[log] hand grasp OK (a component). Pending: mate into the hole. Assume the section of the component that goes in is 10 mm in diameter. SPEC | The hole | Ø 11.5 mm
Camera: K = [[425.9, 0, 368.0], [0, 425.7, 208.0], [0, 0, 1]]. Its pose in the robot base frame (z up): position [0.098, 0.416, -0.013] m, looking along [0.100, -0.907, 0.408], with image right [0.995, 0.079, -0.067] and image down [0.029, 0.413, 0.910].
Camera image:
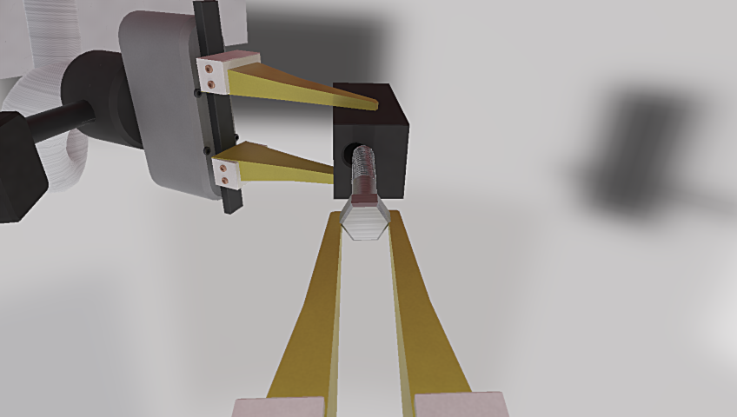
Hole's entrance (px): x=355, y=155
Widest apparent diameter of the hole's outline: 25 px
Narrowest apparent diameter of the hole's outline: 23 px
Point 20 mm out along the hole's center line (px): x=358, y=172
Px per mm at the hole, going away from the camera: 2.0
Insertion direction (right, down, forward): [-0.07, -0.49, 0.87]
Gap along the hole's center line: 2.9 mm
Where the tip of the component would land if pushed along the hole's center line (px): x=362, y=152
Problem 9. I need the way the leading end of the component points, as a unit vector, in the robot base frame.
[0.05, -0.99, -0.13]
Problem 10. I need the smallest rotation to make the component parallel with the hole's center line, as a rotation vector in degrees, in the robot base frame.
[-3, 0, -3]
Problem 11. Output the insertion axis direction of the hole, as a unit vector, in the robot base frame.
[0.00, -1.00, -0.08]
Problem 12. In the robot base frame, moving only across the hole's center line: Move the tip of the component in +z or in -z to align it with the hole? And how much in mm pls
+z, 1.4 mm
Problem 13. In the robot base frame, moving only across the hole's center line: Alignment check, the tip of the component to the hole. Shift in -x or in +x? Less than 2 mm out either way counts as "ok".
-x
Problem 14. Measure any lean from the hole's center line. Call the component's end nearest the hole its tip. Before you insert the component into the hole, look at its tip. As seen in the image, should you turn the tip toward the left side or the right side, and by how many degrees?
The left side, 3 degrees
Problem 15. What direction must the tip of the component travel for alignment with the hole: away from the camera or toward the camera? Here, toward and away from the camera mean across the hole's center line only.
Away
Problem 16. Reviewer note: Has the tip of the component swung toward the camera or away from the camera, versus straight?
The tip has swung 2° toward the camera.
